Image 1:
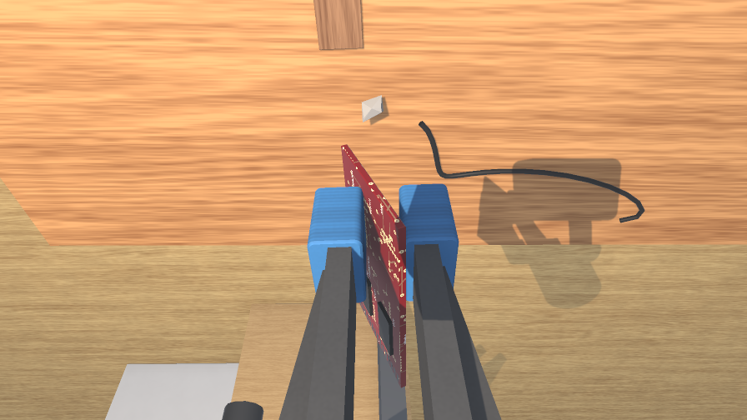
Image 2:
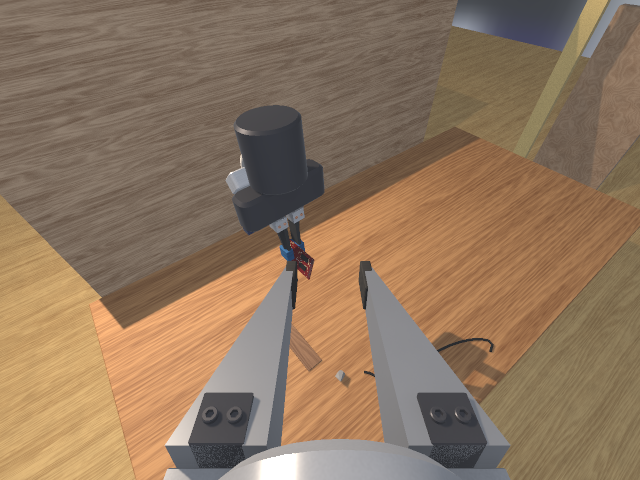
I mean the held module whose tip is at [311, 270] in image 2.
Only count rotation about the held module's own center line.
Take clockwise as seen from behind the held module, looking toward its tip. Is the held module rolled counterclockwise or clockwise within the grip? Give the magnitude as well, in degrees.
Counterclockwise, 22°

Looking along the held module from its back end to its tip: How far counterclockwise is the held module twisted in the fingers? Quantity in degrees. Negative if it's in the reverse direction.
22

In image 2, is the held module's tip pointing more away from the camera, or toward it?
Toward

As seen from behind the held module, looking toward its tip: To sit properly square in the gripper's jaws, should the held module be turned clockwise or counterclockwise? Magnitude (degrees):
Clockwise, 22°
